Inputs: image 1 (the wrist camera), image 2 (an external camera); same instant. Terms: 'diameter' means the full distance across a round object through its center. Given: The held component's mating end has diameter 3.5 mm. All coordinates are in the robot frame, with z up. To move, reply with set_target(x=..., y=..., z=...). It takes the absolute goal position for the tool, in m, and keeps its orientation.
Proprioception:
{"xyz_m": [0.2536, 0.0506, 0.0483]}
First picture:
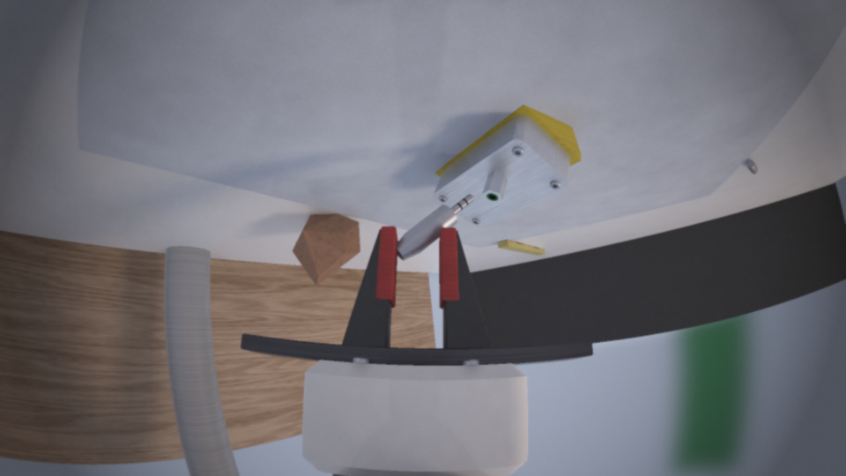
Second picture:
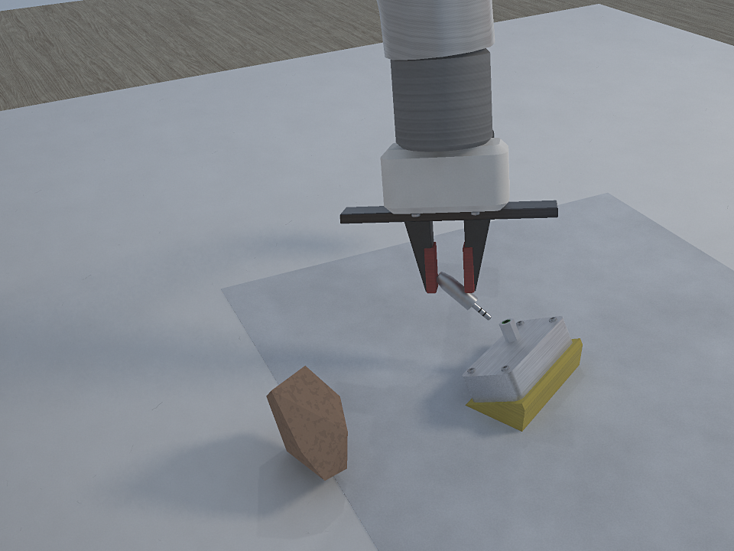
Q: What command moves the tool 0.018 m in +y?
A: set_target(x=0.2536, y=0.0686, z=0.0483)
